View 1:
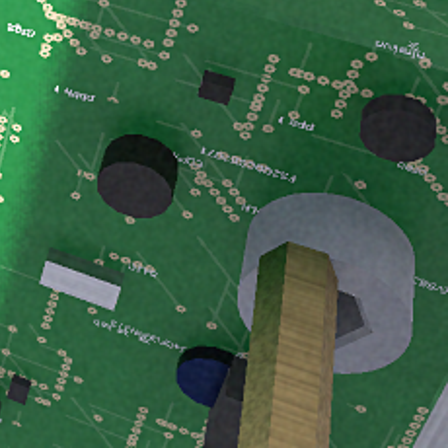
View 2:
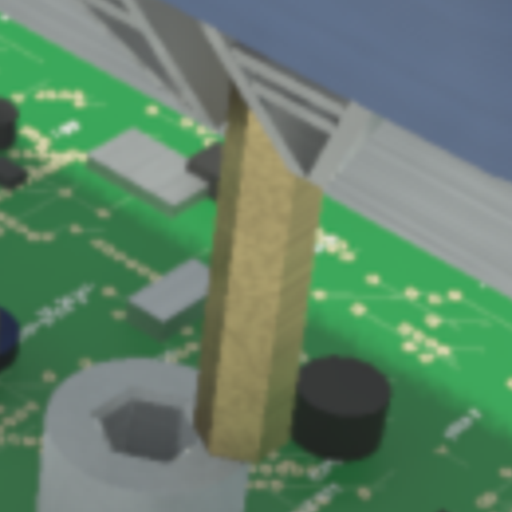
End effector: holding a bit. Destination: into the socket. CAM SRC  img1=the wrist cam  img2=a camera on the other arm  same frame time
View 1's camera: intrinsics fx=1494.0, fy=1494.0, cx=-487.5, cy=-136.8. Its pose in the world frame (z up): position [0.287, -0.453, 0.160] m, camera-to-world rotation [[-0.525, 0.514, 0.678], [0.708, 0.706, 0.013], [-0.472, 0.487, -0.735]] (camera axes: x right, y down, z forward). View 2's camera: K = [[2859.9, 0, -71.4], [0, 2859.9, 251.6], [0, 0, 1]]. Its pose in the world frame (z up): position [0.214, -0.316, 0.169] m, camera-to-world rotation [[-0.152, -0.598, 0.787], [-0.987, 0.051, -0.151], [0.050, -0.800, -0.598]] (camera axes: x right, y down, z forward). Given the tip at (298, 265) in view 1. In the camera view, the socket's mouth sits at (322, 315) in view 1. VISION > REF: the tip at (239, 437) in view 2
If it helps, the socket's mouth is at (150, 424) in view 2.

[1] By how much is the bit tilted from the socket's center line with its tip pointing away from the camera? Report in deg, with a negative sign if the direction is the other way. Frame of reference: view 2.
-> 1
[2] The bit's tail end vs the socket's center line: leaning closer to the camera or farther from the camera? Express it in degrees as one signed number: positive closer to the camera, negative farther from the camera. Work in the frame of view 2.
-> 1
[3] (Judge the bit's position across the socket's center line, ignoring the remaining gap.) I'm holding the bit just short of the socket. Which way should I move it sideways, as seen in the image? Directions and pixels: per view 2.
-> Left.
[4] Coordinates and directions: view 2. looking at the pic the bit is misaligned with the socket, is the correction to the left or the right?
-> to the left
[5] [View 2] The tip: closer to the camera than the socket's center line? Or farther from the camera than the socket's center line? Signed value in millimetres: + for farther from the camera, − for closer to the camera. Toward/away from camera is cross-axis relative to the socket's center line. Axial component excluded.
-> -0.3
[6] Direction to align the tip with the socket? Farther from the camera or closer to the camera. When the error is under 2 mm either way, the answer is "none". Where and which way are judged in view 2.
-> none
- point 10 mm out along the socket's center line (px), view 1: (314, 391)
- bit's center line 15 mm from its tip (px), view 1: (288, 381)
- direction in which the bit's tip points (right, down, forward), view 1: [0.45, -0.50, 0.74]
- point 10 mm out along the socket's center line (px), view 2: (163, 316)
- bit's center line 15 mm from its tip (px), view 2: (259, 274)
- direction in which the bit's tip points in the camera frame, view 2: [-0.03, 0.79, 0.61]
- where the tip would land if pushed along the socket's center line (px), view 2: (239, 439)
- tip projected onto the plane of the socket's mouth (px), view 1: (299, 264)
